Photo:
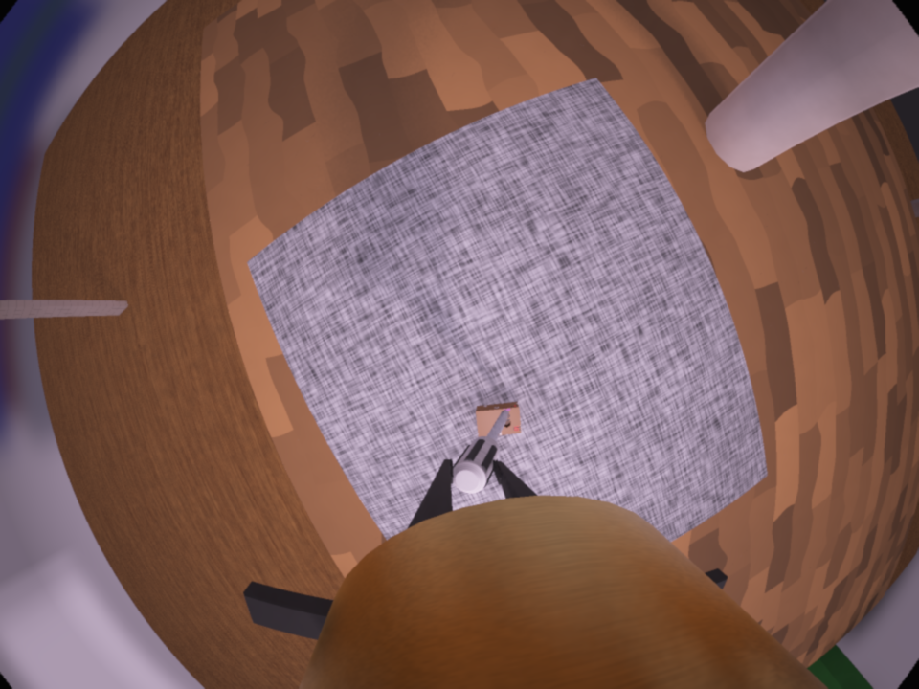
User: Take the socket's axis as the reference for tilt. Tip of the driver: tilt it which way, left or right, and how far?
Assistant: 11° to the left
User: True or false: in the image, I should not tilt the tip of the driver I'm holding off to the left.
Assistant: False
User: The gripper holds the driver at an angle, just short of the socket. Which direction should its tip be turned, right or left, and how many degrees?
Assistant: Left, 11 degrees
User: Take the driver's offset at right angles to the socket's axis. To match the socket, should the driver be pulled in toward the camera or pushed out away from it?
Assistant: Pushed out
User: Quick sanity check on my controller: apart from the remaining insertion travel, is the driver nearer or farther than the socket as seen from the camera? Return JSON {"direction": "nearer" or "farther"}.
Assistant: {"direction": "nearer"}
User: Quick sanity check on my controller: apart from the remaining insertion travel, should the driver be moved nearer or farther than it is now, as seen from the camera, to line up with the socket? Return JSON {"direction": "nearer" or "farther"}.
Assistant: {"direction": "farther"}
